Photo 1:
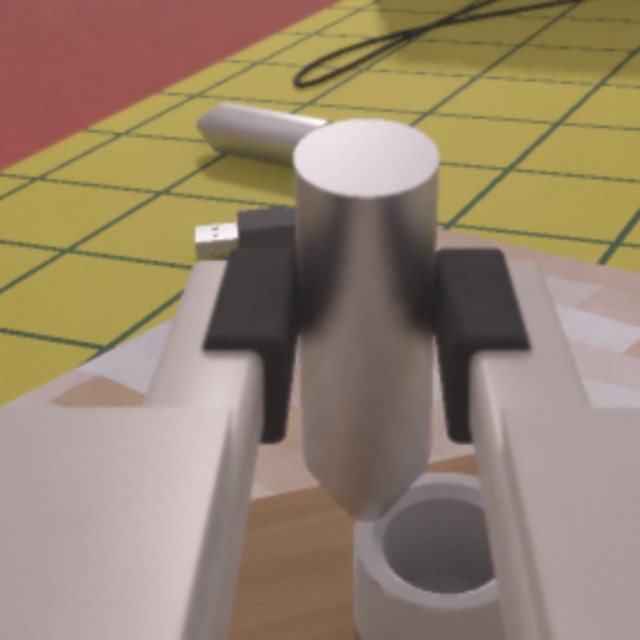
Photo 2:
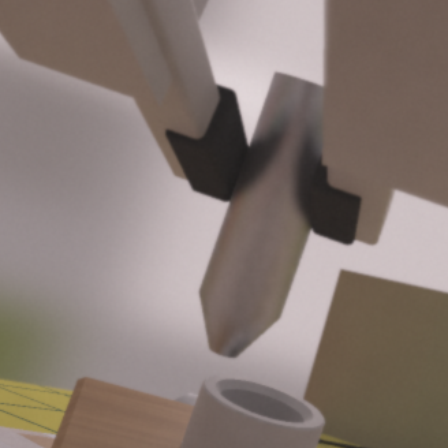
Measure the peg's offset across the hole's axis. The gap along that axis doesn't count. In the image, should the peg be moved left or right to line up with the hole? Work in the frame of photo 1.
Right
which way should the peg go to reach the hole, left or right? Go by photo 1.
right
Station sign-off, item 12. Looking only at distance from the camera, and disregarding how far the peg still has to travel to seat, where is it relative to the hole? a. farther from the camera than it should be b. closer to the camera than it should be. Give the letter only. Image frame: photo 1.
b
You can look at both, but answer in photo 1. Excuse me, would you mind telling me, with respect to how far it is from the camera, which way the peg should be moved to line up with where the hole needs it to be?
Farther from the camera
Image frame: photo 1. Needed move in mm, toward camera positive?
-0.9 mm
